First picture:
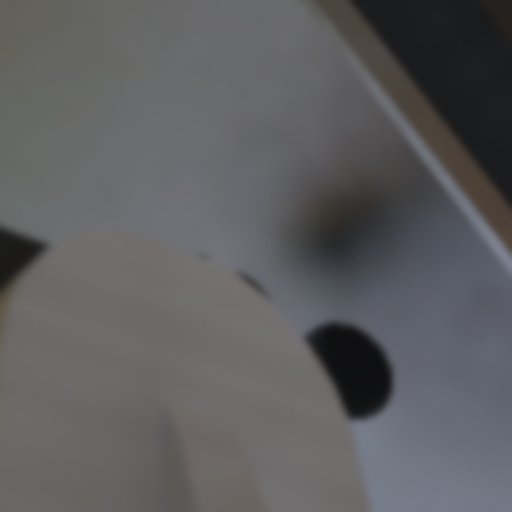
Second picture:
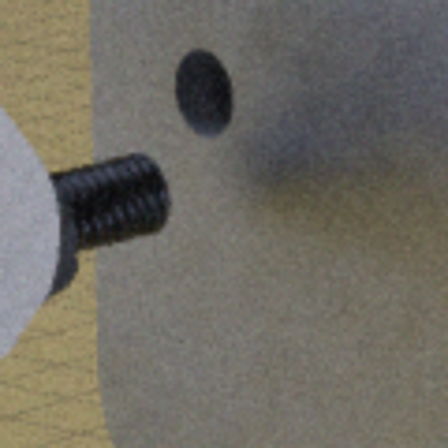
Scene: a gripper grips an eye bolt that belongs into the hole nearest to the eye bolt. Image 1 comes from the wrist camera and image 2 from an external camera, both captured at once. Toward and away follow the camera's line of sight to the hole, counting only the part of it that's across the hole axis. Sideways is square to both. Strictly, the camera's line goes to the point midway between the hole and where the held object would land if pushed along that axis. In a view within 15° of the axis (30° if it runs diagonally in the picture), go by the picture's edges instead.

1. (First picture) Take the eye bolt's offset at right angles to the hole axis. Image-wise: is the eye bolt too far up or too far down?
Too far up
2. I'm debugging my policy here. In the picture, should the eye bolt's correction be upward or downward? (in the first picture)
Downward
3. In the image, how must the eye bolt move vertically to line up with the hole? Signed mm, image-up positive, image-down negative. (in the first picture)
-6.4 mm
